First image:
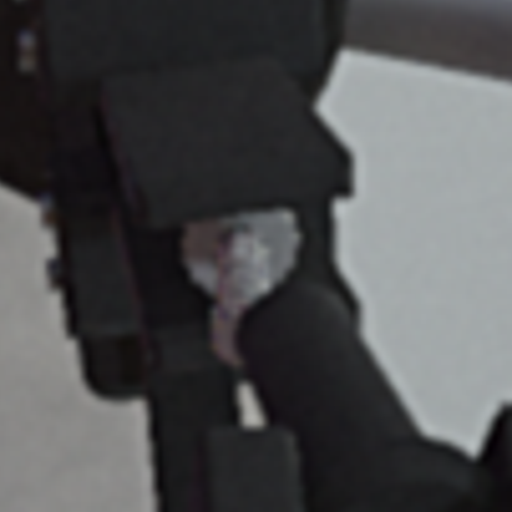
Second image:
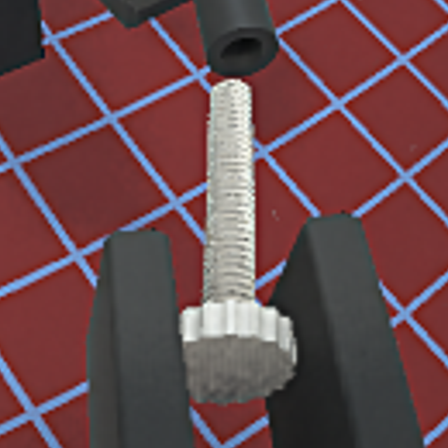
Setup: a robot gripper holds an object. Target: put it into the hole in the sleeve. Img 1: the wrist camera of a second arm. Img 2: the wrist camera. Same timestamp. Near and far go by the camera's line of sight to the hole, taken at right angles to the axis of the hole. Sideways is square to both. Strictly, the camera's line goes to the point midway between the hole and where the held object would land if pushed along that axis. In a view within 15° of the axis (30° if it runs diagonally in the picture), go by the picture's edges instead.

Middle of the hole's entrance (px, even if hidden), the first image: (291, 333)
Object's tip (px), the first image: (244, 337)
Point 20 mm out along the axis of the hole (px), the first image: (235, 221)
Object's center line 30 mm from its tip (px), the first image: (239, 241)
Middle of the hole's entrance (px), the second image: (242, 52)
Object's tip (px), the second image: (230, 94)
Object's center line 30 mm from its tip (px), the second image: (226, 351)
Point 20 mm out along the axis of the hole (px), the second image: (284, 223)
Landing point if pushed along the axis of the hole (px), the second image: (225, 70)
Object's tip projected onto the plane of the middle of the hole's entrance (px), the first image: (253, 359)
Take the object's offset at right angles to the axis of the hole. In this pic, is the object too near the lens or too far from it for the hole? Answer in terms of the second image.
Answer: Too far
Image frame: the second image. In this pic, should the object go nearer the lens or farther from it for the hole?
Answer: Nearer
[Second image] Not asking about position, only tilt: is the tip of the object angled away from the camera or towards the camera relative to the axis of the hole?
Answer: Away
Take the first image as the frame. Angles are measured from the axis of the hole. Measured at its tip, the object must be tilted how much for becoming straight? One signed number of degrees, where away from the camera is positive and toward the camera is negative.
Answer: +12.9°
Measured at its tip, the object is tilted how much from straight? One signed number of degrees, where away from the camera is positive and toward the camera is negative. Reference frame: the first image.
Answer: -12.9°
